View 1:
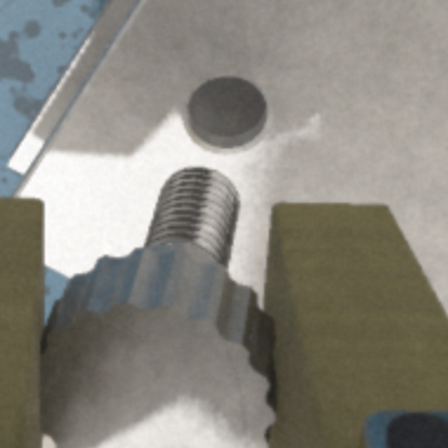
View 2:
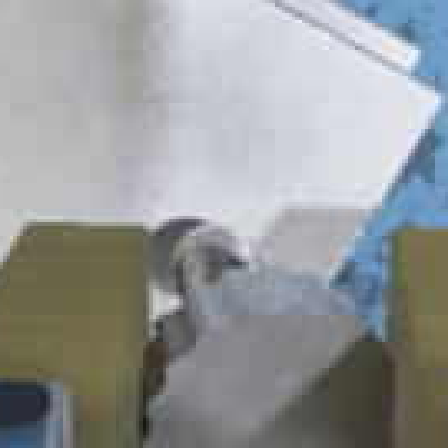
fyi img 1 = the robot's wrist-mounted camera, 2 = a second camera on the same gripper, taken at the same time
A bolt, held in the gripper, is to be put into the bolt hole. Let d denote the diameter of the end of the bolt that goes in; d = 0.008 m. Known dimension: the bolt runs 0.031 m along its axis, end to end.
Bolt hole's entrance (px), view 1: (227, 115)
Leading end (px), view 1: (199, 199)
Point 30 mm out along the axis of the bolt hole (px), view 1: (234, 280)
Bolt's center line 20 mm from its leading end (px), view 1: (169, 322)
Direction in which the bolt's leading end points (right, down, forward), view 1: [0.19, -0.46, 0.87]
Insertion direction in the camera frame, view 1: [0.06, -0.45, 0.89]
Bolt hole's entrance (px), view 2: (185, 260)
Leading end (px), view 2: (214, 262)
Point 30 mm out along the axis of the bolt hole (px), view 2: (185, 416)
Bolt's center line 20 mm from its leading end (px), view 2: (251, 361)
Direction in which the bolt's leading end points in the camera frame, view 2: [-0.22, -0.29, 0.93]
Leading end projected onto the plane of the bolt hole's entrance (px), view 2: (212, 219)
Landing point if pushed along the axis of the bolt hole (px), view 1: (199, 150)
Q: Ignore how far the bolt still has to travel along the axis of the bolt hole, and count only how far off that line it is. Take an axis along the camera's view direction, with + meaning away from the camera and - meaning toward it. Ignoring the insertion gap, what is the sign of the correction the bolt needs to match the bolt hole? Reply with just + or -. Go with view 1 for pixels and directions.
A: -
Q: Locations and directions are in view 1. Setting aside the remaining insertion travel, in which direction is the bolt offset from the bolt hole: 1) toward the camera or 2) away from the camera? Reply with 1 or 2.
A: 2
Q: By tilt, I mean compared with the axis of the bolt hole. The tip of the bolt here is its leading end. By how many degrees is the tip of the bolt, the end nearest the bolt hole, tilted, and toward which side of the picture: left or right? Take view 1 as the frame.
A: 7° to the right
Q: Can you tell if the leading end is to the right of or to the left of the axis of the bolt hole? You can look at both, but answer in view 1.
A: Left
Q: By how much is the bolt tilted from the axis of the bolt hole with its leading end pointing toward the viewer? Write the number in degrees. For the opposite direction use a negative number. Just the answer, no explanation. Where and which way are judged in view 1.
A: 1
